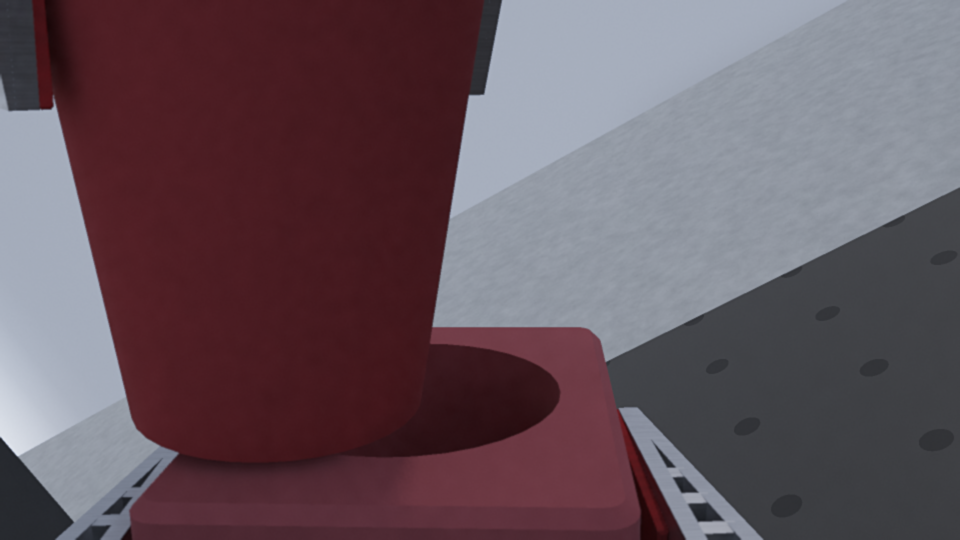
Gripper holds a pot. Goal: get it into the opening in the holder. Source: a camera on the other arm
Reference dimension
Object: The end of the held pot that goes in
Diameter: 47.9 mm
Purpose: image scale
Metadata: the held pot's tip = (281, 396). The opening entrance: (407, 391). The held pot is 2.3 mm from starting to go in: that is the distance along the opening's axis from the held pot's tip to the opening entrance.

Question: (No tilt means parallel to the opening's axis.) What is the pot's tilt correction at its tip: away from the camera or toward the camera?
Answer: The tip needs 2.3° toward the camera.

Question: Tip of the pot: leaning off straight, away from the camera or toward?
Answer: Away

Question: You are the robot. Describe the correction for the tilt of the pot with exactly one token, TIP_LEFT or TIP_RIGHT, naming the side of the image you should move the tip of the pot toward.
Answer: TIP_RIGHT

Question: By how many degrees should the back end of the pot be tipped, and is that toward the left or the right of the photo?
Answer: 2.3°, toward the left.

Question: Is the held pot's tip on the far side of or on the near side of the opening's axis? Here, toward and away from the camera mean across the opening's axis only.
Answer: near side

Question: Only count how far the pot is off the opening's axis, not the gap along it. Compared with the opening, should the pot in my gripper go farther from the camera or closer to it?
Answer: It should go farther from the camera.
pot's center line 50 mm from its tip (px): (271, 99)
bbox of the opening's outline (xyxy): [250, 344, 559, 456]
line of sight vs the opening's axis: 69.1°
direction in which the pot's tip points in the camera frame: [-0.03, 0.96, 0.26]
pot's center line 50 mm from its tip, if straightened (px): (259, 99)
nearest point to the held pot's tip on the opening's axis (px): (406, 379)
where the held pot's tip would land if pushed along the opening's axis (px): (282, 409)
